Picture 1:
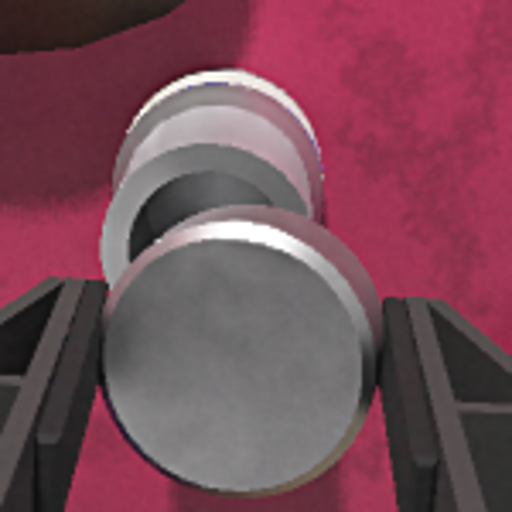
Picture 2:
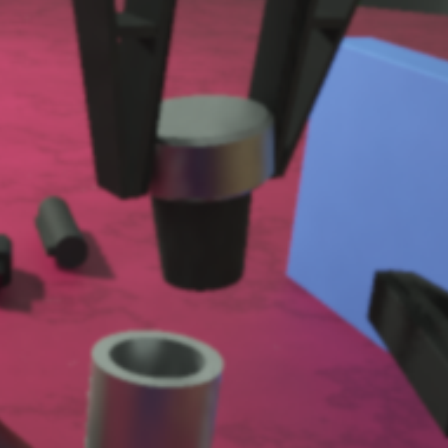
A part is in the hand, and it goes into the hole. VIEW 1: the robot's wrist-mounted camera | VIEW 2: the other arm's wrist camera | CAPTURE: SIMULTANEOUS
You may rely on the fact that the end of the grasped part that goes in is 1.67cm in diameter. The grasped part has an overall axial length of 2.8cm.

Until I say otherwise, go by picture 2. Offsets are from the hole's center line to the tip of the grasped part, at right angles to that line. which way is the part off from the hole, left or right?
right

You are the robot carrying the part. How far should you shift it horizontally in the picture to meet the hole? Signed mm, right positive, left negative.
-6.1 mm

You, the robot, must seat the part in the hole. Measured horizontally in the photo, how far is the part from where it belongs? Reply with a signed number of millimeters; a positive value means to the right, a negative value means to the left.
+6.1 mm

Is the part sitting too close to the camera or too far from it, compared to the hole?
Too far

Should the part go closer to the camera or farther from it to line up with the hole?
Closer

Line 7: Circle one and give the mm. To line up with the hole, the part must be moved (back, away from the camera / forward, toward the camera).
Forward, toward the camera, 5.1 mm

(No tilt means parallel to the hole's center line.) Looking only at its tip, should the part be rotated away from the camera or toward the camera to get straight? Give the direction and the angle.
Toward the camera, 6°

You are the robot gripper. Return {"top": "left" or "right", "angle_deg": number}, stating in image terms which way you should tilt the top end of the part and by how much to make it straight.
{"top": "right", "angle_deg": 7}

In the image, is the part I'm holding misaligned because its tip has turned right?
Yes

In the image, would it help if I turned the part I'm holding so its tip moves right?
No
